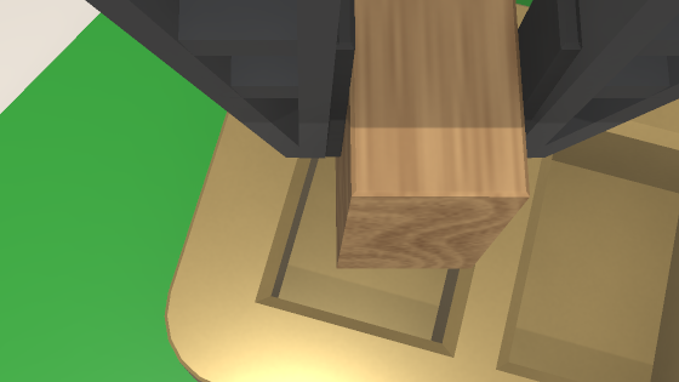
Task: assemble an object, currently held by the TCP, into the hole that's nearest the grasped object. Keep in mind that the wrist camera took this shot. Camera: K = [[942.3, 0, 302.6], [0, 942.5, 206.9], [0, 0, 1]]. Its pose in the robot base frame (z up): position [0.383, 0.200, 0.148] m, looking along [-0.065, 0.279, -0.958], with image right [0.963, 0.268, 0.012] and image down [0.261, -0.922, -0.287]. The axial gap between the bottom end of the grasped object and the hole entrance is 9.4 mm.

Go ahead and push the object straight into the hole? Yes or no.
No. Roll the object 16 degrees clockwise, as seen from its upper end. Then push it straight in.

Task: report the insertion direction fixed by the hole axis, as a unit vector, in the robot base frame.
[0.00, 0.00, -1.00]

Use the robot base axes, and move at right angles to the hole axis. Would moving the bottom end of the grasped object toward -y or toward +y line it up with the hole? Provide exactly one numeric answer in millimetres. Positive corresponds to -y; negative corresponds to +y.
1.8

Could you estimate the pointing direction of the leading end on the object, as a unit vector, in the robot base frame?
[0.00, 0.00, -1.00]

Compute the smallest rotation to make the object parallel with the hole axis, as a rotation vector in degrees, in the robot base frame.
[0, 0, 0]

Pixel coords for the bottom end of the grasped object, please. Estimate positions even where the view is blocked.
(400, 159)

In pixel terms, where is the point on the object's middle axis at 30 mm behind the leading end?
(431, 63)

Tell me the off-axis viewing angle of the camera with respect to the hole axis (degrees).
18 degrees

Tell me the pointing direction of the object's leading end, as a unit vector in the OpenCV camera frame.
[-0.01, 0.29, 0.96]

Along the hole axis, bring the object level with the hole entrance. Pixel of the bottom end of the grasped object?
(392, 181)

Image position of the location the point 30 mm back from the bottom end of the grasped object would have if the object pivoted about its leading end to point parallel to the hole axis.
(431, 63)
